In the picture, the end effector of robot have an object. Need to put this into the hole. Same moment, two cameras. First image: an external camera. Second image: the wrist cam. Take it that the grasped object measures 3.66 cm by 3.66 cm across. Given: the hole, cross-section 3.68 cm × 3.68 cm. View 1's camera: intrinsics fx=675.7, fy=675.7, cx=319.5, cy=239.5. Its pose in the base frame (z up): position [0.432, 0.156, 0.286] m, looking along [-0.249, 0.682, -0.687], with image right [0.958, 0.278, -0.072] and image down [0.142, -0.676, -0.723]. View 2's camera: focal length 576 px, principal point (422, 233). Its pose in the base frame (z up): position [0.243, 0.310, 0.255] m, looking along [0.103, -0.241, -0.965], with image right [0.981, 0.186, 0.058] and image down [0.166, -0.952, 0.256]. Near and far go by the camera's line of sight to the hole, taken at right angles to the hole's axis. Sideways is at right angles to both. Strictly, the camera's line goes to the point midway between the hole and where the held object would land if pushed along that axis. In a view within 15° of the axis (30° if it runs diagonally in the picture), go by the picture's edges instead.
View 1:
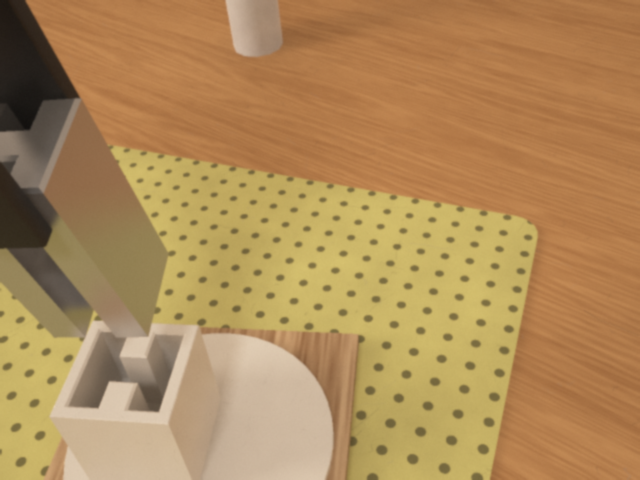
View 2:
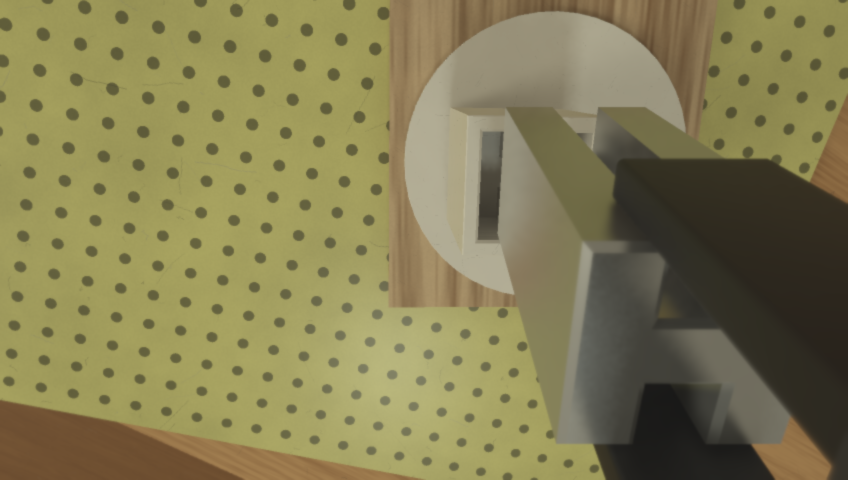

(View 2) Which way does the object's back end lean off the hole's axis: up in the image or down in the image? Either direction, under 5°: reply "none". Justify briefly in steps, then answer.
Tip at (566, 172)
50 mm back along its center line: (624, 254)
If it were straight, that would be at (644, 211)
The difference has a component of 47.3 px down in the image
At about 5.21 px/mm, that's 47.3 / 5.21 = 9.1 mm
Its back end leans asin(9.1 / 50) = 10° that way, so its tip points up in the image
Final answer: Down
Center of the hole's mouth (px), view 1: (127, 368)
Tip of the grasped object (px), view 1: (114, 296)
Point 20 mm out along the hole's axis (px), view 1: (113, 337)
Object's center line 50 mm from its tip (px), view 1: (54, 215)
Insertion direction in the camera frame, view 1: [0.07, 0.72, 0.69]
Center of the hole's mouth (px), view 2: (534, 188)
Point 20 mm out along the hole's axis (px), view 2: (551, 199)
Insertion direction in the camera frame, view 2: [-0.06, -0.26, 0.97]
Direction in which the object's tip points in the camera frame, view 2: [0.00, -0.42, 0.91]
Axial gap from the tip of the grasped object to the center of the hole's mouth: 32.0 mm
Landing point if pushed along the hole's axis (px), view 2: (537, 157)
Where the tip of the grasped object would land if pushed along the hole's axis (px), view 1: (136, 347)
